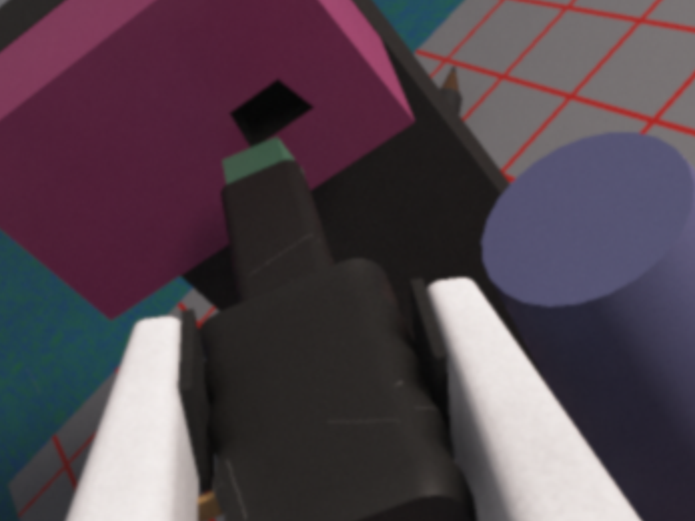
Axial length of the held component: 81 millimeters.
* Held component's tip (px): (258, 165)
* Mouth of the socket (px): (268, 112)
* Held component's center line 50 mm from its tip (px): (307, 362)
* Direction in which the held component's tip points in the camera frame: [-0.13, -0.52, 0.84]
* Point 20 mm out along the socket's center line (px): (279, 176)
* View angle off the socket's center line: 31°
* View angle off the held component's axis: 32°
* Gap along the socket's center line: 4.7 mm
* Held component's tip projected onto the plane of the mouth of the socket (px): (256, 151)
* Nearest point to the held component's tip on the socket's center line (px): (270, 126)
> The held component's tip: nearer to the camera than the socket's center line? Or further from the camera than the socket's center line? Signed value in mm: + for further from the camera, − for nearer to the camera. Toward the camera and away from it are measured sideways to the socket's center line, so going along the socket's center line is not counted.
7.5
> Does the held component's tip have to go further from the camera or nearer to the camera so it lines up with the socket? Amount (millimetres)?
Nearer, 7.5 mm
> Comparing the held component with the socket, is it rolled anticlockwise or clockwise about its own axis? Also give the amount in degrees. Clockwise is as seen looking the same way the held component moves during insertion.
Clockwise, 15°
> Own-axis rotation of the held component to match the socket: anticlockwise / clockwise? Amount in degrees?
Anticlockwise, 15°
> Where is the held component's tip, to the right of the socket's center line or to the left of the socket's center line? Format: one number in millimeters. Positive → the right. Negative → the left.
-3.1
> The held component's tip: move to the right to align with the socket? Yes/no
Yes
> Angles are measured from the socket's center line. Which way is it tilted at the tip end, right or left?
left
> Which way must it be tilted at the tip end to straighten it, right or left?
right
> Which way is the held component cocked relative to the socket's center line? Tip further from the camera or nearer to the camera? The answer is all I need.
Further
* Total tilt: 4°
